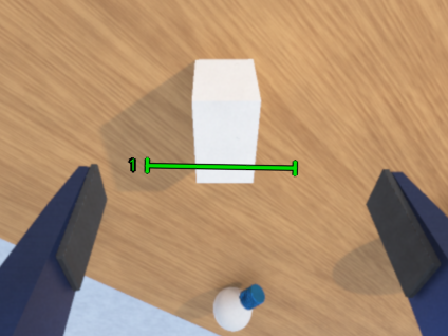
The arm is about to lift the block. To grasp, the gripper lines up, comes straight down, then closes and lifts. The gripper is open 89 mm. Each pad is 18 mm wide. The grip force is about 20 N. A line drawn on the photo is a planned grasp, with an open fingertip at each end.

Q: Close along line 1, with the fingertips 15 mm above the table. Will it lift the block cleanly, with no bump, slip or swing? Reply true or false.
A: false
